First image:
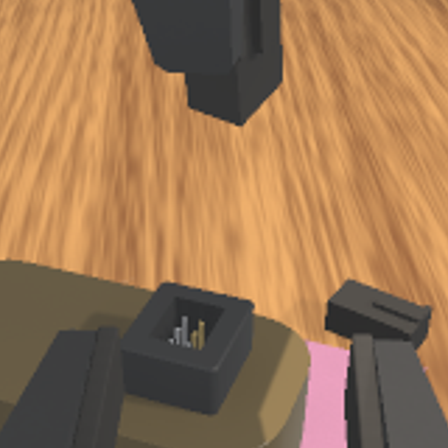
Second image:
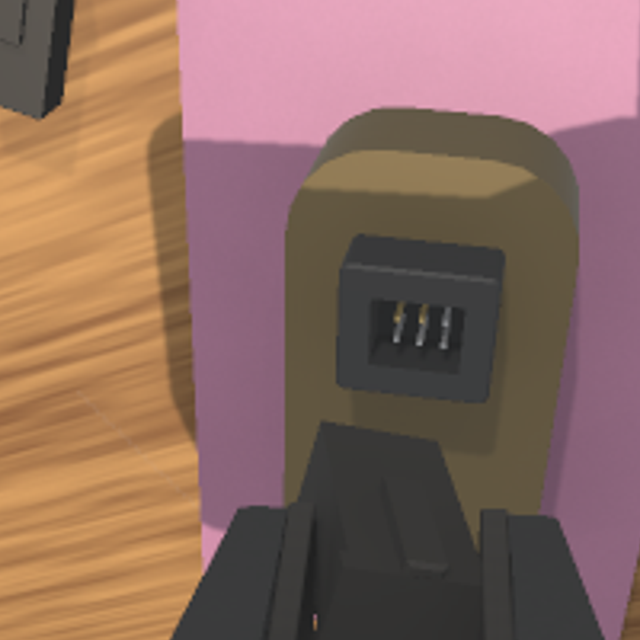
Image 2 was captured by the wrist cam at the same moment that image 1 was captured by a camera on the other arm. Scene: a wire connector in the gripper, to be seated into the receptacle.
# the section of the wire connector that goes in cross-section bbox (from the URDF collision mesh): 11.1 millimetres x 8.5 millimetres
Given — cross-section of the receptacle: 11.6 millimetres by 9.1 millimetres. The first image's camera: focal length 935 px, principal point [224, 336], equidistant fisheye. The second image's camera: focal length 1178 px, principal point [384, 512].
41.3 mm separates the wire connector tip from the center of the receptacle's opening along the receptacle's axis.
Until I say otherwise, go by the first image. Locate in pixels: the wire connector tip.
[236, 96]
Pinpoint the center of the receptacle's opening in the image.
[187, 322]
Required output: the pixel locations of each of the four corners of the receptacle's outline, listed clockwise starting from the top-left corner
[175, 296], [225, 308], [200, 349], [148, 336]
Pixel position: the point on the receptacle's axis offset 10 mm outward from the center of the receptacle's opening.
[187, 272]
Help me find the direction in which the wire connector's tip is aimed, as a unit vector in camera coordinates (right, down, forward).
[0.07, 0.58, 0.81]
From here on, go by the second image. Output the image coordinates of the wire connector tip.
[366, 468]
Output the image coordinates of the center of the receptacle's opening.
[415, 337]
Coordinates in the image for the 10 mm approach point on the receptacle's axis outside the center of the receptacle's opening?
[405, 375]
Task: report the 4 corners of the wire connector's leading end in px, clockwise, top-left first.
[320, 418], [437, 439], [410, 514], [297, 496]
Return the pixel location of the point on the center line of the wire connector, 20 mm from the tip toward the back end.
[402, 607]
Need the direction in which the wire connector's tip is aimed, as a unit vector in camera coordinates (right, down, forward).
[-0.15, -0.57, 0.81]
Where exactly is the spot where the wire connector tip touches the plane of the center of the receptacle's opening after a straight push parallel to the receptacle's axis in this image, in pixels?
[417, 283]
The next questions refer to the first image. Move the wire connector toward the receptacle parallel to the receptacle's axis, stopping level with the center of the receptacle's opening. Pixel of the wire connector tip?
[229, 331]
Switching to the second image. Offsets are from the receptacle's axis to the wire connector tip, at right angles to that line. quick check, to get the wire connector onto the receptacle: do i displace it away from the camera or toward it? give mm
away from the camera, 7.1 mm
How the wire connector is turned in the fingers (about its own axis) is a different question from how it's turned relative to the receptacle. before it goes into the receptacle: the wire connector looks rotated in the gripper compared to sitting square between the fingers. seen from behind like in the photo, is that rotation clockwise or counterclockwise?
clockwise
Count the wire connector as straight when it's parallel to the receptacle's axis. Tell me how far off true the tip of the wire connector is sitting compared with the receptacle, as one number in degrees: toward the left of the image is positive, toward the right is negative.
16°
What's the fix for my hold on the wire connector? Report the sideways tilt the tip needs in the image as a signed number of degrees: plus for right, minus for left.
16°
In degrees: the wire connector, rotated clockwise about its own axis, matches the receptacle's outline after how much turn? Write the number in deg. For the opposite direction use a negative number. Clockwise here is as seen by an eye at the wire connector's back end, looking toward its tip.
-13
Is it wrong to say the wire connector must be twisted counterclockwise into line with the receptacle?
No
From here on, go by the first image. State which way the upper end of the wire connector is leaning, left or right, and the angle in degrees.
Left, 5 degrees
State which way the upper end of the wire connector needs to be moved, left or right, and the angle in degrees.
Right, 5 degrees
